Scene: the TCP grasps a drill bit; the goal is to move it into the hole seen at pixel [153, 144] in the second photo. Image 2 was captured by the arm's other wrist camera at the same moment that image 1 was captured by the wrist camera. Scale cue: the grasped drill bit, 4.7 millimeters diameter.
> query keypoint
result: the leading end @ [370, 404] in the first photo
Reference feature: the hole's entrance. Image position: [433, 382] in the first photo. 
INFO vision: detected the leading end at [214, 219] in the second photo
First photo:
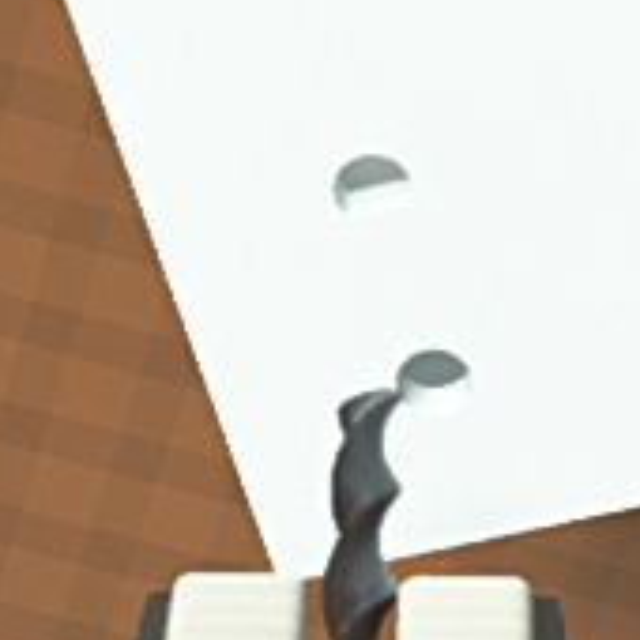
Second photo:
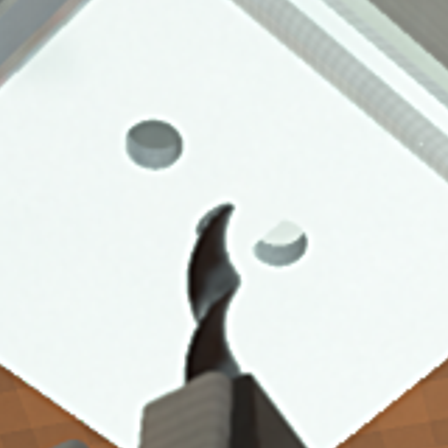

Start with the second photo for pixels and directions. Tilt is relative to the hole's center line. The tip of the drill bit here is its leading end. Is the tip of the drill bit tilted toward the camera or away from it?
toward

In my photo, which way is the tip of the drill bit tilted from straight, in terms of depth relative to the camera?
Toward the camera

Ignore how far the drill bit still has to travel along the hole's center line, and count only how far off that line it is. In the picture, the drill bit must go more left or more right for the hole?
More left

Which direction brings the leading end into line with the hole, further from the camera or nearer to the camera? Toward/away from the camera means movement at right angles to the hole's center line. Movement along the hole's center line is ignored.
Nearer

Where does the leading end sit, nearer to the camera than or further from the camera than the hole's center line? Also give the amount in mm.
Further, 1 mm

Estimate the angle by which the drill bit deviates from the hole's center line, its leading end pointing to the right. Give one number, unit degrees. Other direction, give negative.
-1
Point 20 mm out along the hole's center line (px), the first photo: [429, 551]
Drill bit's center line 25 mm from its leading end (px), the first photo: [360, 619]
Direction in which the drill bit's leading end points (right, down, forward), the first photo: [-0.03, -0.51, 0.86]
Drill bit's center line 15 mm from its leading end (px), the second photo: [213, 331]
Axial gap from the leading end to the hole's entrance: 10 mm
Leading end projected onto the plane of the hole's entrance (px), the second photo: [217, 159]
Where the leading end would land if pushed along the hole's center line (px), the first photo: [374, 328]

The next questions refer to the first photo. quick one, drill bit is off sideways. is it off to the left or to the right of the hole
to the left
